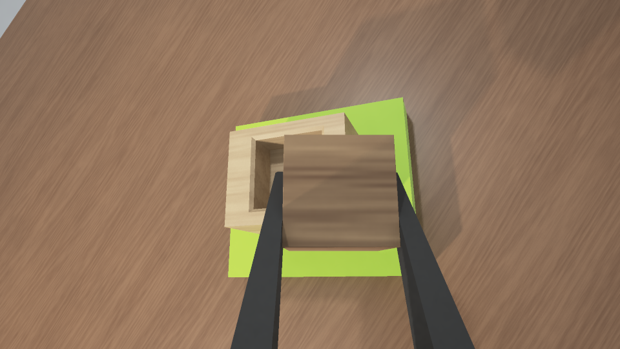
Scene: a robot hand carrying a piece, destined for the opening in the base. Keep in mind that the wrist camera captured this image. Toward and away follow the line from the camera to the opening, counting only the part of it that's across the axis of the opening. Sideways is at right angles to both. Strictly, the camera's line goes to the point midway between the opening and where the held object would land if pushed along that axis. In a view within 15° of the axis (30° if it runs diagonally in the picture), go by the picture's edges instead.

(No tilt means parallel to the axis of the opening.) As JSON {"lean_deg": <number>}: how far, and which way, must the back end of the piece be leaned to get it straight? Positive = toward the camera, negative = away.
{"lean_deg": -18}
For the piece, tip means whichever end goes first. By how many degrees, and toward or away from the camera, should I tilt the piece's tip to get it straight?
18 degrees, toward the camera.
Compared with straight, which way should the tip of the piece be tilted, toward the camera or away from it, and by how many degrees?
Toward the camera, 18°
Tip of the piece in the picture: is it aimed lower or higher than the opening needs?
lower
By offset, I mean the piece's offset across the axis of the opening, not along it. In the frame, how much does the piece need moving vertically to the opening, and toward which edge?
3.8 mm, toward the top edge
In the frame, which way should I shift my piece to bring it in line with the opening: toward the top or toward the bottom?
top
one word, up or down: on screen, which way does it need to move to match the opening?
up
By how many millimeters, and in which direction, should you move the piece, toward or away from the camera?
41.7 mm away from the camera
